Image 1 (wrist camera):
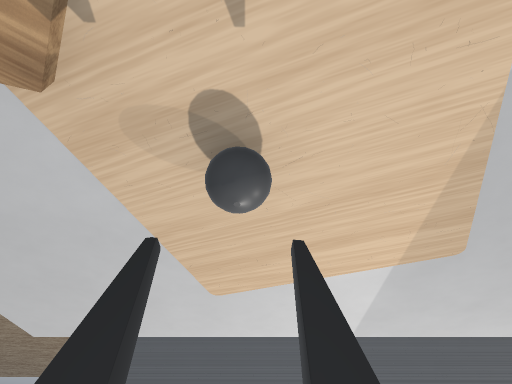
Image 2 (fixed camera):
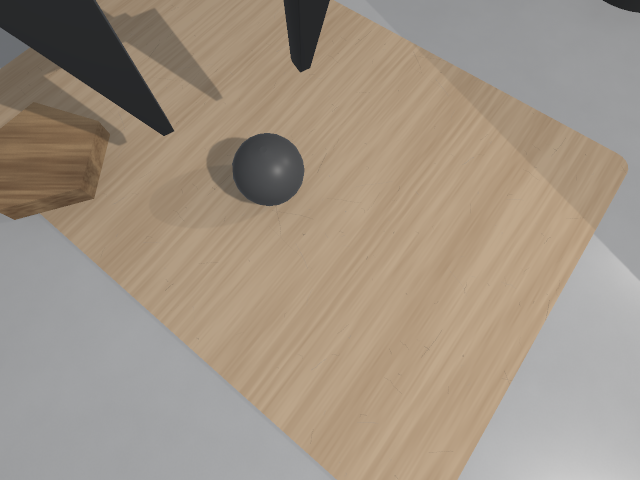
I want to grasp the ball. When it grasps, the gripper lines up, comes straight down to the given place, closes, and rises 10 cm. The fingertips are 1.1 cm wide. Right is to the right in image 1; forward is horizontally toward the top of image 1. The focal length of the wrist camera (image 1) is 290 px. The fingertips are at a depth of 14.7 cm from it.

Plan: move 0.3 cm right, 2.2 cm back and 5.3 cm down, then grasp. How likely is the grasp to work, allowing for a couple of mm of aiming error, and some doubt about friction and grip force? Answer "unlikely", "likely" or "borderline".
borderline

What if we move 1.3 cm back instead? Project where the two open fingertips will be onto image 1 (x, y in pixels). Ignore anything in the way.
[164, 256] and [289, 258]

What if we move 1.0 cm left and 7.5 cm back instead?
[170, 307] and [268, 309]

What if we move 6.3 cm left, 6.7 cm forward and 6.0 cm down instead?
[28, 61] and [164, 64]

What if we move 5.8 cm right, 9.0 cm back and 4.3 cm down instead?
[267, 265] and [348, 266]

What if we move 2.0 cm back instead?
[167, 263] and [288, 265]

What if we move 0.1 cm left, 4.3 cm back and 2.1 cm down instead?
[179, 256] and [281, 257]

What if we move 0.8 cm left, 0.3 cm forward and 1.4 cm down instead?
[148, 217] and [274, 220]

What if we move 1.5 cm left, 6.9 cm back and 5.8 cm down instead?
[178, 234] and [260, 236]
